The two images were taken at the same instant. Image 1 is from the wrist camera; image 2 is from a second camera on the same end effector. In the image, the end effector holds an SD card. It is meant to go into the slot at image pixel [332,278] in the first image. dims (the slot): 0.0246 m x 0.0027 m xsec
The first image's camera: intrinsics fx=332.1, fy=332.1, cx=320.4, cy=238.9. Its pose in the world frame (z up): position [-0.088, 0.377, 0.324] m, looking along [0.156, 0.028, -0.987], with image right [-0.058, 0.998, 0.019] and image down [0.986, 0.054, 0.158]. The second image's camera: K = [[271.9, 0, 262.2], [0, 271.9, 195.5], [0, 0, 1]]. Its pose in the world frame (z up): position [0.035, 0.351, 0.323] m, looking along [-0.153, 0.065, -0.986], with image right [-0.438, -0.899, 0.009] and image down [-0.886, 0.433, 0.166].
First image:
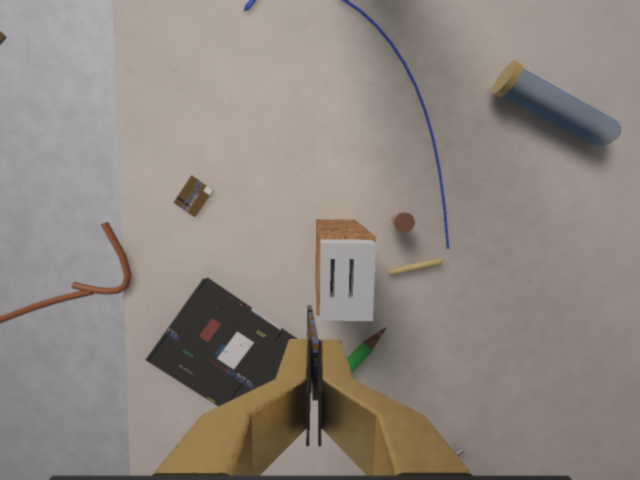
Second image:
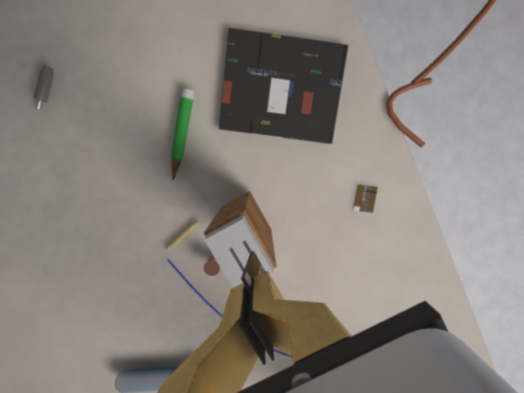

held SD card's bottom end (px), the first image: (309, 329)
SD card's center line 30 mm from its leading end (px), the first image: (315, 368)
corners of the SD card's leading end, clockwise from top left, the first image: (306, 305), (311, 304), (311, 353), (306, 353)
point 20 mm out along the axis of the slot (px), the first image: (334, 288)
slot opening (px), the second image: (251, 254)
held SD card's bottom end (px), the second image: (262, 269)
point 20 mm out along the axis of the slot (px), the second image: (250, 265)
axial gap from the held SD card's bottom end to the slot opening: 56.7 mm
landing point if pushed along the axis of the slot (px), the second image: (262, 237)
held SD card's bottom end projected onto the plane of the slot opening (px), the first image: (310, 290)
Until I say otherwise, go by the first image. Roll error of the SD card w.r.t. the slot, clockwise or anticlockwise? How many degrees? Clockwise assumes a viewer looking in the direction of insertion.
0°
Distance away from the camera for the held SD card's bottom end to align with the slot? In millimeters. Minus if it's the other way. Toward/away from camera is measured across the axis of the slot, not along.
-7.0
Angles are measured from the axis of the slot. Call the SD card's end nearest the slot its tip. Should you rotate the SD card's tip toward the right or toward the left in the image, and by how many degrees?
Toward the right, 5°
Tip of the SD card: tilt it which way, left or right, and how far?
5° to the right
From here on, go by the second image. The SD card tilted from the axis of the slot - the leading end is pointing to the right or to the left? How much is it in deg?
right, 6°
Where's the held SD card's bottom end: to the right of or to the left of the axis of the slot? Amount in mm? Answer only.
right, 7.4 mm
